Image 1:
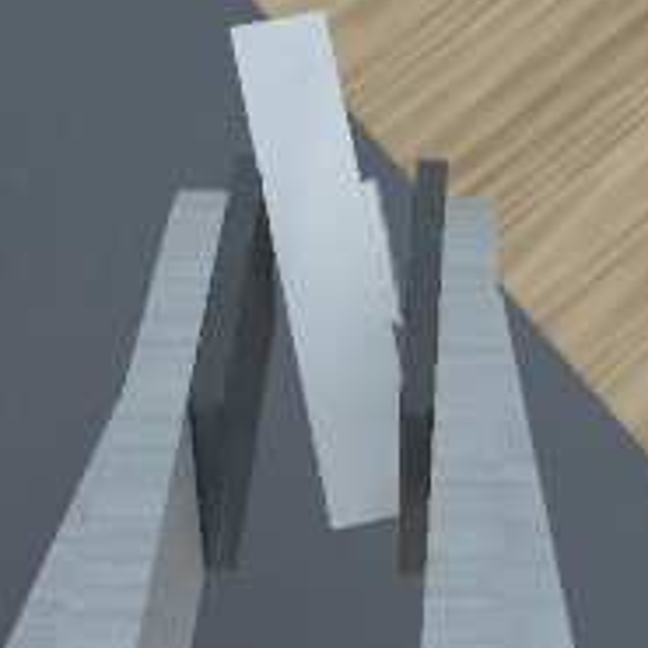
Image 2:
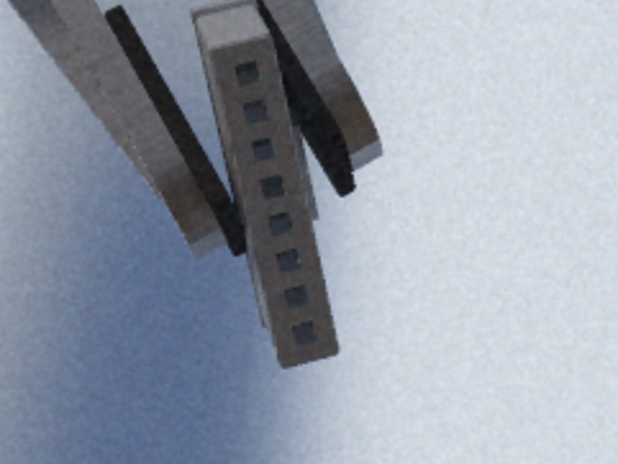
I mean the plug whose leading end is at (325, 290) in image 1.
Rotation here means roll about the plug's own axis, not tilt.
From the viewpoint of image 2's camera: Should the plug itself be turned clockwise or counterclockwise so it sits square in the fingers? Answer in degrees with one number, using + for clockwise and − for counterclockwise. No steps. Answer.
-14
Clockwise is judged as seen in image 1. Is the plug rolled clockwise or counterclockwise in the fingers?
counterclockwise
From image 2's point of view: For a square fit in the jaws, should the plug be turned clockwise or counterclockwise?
counterclockwise
